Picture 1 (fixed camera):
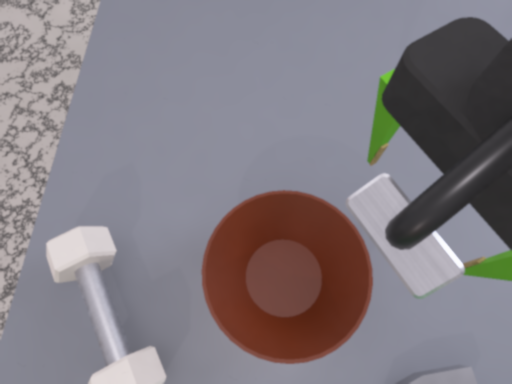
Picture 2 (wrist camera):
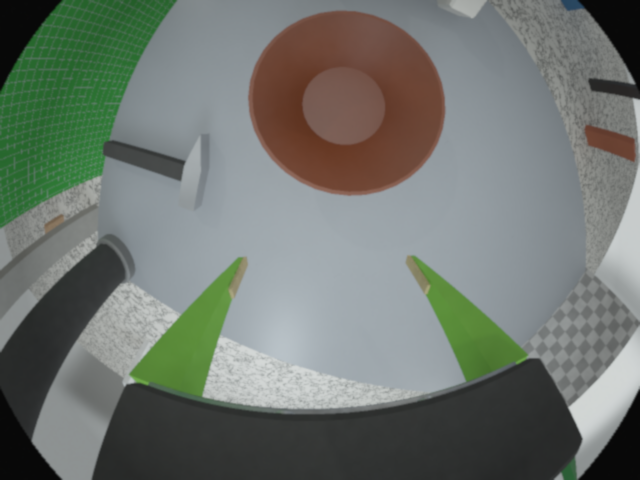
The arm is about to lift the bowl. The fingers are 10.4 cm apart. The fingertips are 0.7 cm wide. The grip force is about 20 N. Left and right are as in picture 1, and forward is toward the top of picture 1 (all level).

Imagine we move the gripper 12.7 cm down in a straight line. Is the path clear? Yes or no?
No
